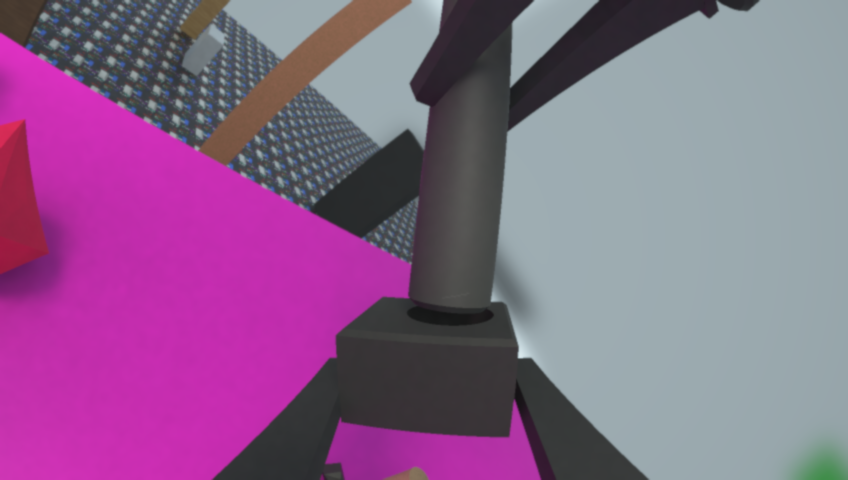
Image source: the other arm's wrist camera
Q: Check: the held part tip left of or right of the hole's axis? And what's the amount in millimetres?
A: 0.5 mm left
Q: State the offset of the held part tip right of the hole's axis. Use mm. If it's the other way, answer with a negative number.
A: -0.5
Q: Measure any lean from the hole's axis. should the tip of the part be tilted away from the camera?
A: yes
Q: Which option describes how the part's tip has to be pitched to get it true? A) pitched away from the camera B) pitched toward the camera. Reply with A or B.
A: A
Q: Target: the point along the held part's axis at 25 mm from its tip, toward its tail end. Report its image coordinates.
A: (458, 217)
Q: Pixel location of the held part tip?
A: (448, 306)
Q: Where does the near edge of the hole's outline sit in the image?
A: (450, 325)
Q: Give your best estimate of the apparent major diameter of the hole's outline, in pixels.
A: 87
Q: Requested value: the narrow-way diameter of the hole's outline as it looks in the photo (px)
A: 23
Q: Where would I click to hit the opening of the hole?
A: (450, 313)
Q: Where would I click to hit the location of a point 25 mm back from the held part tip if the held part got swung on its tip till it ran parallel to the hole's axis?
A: (450, 216)
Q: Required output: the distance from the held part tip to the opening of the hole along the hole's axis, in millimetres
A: 1.9
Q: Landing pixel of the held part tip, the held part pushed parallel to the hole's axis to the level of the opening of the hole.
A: (448, 312)
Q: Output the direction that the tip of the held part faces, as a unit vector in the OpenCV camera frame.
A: [-0.11, 0.99, -0.02]
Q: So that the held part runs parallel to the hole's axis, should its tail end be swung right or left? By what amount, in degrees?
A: 5 deg left
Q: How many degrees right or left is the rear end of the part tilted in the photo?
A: 5° right.
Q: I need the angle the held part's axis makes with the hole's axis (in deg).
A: 7
